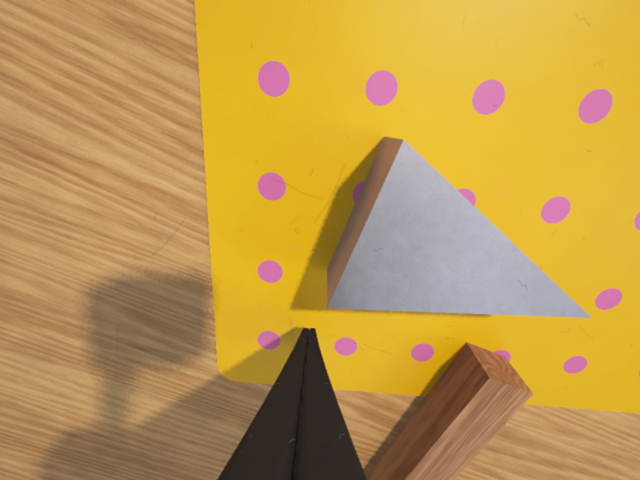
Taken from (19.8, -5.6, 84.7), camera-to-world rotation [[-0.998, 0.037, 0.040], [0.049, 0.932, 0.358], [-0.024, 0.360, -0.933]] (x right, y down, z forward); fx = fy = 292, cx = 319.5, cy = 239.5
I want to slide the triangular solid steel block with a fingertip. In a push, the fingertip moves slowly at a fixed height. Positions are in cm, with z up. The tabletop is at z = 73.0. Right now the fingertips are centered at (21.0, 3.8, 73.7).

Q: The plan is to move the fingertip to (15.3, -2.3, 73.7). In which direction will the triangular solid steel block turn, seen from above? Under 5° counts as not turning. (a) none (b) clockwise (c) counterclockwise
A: b
